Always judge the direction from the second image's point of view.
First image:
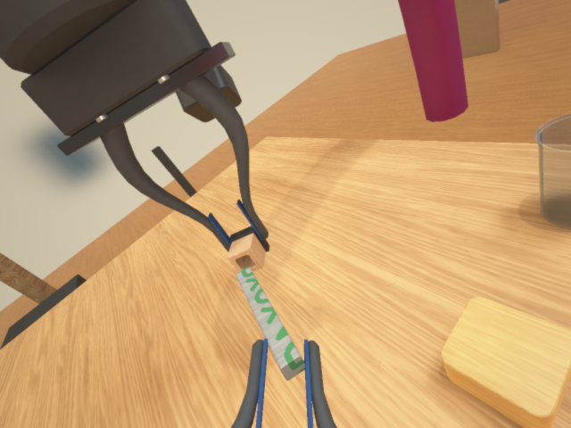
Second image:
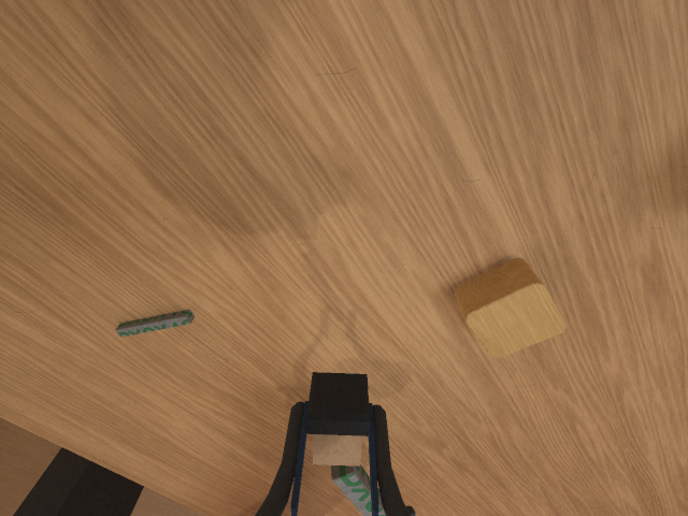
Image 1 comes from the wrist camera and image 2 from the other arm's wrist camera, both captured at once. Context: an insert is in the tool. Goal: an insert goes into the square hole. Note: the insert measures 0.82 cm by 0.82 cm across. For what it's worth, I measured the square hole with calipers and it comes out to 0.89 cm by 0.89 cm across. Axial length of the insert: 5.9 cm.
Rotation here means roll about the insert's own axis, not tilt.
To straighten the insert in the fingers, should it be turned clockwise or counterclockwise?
Counterclockwise
